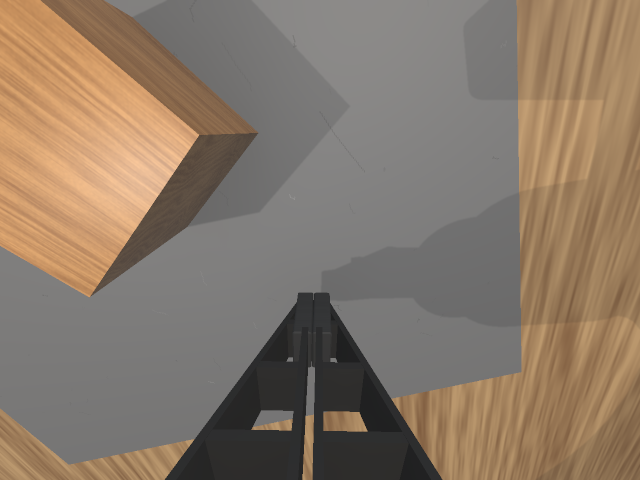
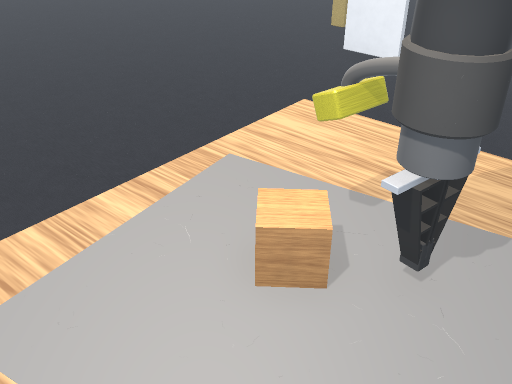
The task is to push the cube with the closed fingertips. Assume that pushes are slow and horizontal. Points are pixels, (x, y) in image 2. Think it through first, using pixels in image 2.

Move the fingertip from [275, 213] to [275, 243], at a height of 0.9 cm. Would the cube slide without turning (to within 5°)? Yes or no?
Center of mass: [291, 237]
Looking along the push, its line passes 1.3 cm right of the center of mass.
Pushing on the right turns it counterclockwise.
Answer: No
